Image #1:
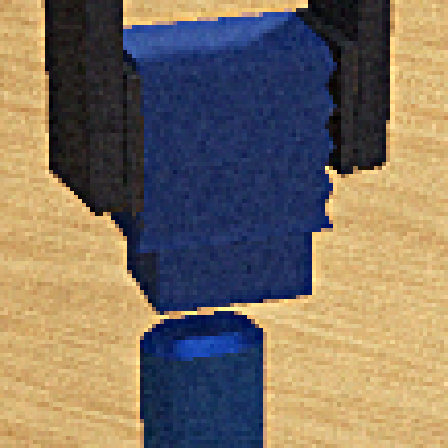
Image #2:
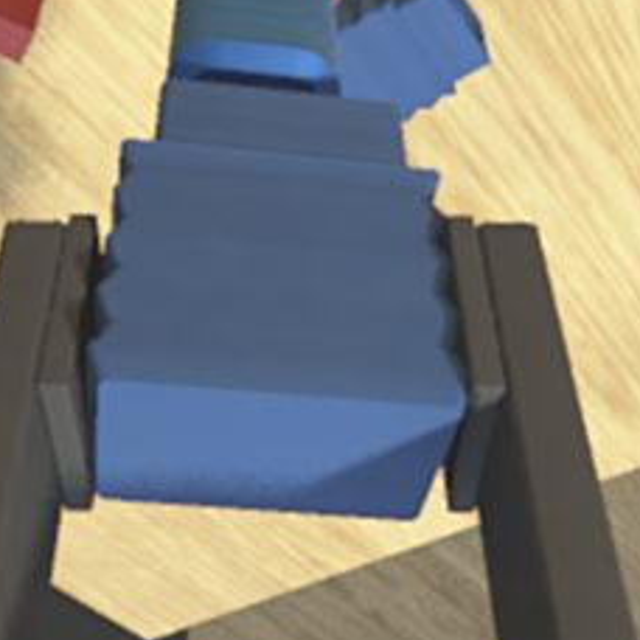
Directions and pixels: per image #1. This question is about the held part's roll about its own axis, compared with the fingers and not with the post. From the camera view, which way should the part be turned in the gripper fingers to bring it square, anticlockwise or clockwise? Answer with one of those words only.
anticlockwise

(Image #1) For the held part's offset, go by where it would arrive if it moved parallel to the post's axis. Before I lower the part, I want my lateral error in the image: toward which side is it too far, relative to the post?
The right.

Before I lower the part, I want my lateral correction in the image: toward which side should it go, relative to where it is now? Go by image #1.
The left.

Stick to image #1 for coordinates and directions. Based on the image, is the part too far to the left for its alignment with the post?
No
